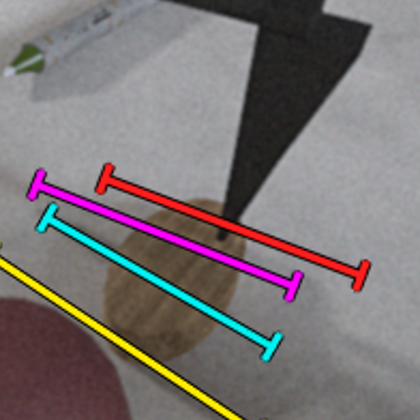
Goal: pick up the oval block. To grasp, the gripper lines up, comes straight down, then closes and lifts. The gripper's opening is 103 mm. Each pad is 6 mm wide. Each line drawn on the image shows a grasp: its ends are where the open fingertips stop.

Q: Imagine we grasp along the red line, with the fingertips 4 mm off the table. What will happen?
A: A finger catches its edge, and pushes it aside.
